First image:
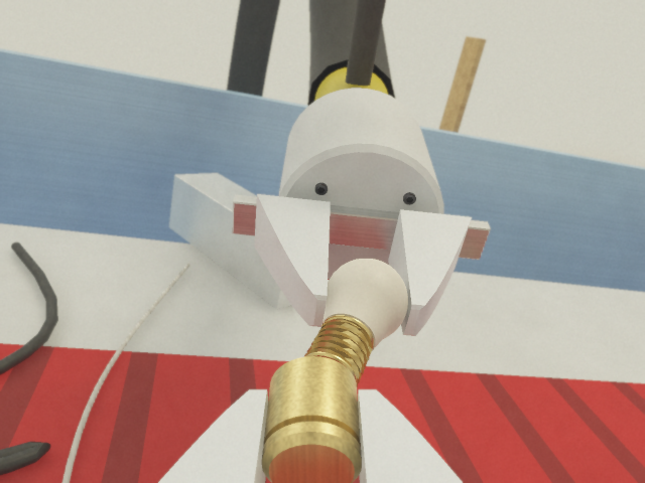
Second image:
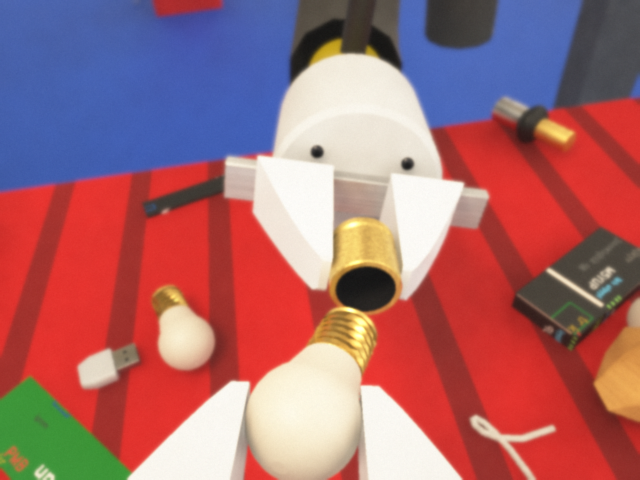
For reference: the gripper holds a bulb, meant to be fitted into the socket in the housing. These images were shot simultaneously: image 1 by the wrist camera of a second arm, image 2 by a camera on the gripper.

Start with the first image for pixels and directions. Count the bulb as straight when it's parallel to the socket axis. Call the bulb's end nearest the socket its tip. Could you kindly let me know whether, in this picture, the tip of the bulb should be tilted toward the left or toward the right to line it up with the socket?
The tip should be tilted toward the right.
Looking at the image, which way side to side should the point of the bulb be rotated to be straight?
Right
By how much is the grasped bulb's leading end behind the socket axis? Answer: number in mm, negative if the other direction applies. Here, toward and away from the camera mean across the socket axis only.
6.8
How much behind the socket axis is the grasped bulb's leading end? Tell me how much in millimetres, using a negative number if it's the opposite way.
6.8
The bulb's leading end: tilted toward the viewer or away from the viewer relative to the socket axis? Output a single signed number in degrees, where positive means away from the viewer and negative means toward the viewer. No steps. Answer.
2.6
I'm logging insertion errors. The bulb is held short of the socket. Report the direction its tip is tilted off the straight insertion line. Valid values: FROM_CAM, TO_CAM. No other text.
FROM_CAM
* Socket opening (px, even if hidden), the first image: (313,387)
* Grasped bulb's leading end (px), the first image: (327,376)
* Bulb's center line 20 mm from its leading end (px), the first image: (351,329)
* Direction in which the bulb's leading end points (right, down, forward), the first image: [-0.36, 0.52, -0.77]
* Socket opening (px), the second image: (365,289)
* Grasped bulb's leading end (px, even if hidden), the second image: (350,329)
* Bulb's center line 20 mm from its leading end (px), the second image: (325,377)
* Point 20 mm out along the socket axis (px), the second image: (370,340)
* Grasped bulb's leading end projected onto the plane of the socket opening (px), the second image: (348,305)
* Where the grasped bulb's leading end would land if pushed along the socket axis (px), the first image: (328,405)
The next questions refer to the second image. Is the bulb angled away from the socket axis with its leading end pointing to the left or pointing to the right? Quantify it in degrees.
20.0 degrees right
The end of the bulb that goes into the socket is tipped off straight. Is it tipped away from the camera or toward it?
away
